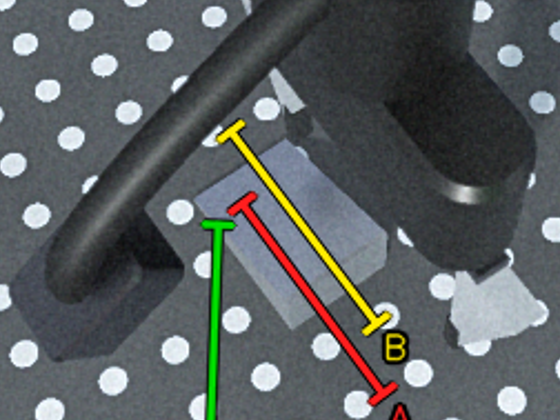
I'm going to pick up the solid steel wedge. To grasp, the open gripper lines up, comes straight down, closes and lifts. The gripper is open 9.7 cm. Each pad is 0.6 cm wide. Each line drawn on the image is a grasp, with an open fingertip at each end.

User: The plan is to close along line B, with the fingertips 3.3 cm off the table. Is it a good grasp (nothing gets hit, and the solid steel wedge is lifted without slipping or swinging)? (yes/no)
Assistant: no
